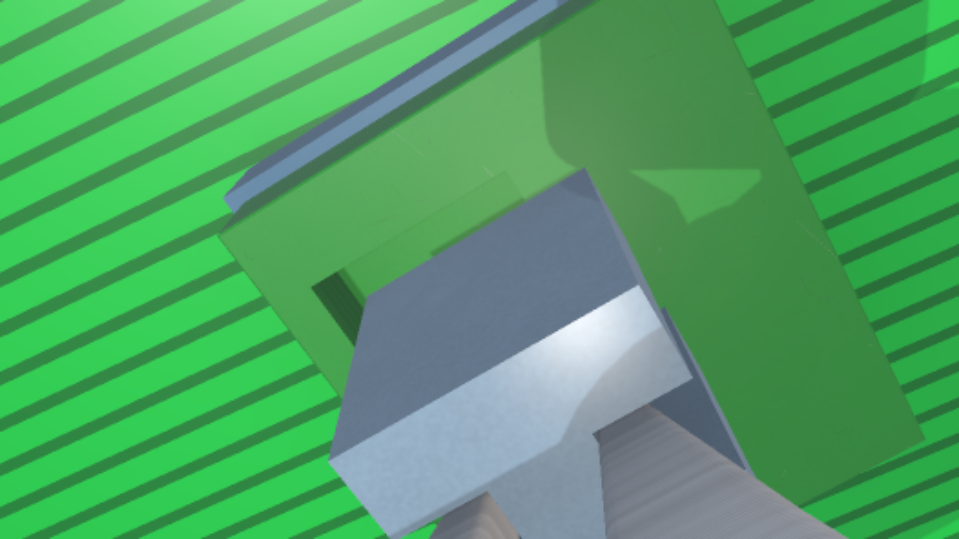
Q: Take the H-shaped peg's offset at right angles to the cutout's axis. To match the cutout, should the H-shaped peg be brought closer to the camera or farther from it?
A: Farther
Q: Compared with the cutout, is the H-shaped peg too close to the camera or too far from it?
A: Too close
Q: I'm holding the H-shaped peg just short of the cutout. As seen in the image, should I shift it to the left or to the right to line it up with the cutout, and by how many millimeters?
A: To the left, 11.3 mm
